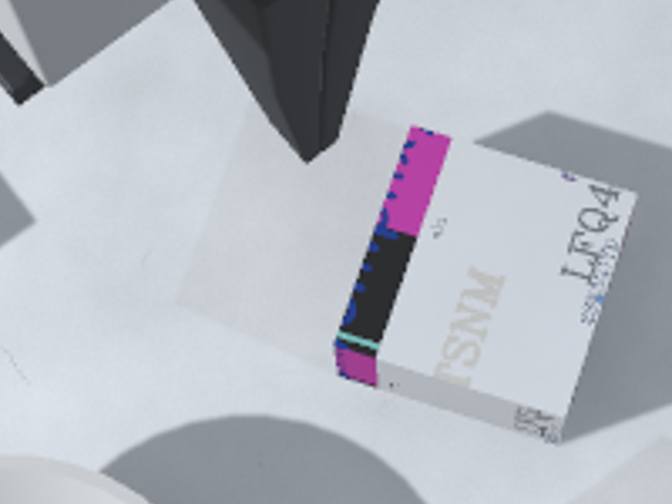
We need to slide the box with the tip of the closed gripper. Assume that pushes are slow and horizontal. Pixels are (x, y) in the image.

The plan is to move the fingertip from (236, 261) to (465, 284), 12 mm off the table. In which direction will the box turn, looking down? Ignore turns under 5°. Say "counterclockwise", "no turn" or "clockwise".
no turn
